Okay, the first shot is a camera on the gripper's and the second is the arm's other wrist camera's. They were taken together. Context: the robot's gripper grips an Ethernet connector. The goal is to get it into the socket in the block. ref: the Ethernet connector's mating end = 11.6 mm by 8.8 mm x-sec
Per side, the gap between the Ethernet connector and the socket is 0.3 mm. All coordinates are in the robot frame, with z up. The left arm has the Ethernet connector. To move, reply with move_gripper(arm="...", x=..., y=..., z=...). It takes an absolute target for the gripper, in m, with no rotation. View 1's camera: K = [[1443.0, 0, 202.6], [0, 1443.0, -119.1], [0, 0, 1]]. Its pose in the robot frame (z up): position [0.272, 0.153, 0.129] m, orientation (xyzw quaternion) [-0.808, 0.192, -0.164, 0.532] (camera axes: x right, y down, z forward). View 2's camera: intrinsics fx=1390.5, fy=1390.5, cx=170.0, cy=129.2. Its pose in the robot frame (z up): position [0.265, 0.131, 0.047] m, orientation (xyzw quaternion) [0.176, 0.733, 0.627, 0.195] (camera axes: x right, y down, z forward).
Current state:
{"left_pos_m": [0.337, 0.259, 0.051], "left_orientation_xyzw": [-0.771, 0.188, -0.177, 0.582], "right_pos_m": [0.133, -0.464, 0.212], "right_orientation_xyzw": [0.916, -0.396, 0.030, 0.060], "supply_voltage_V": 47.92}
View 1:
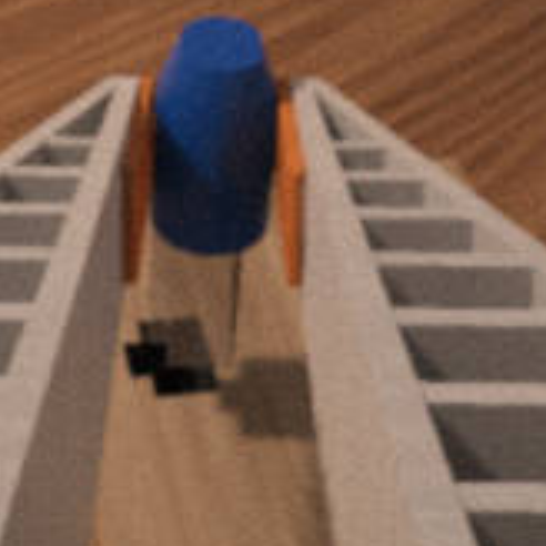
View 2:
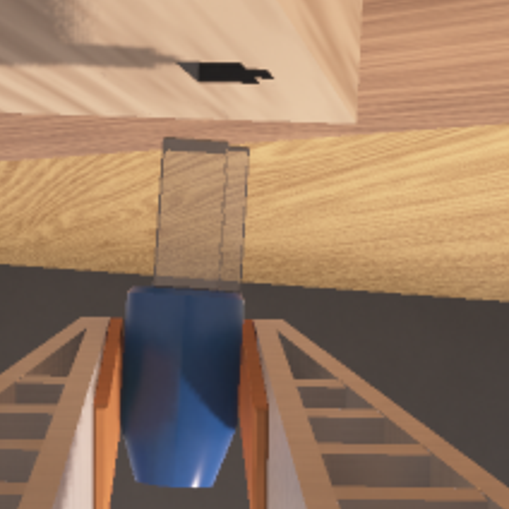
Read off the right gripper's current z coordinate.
0.212 m
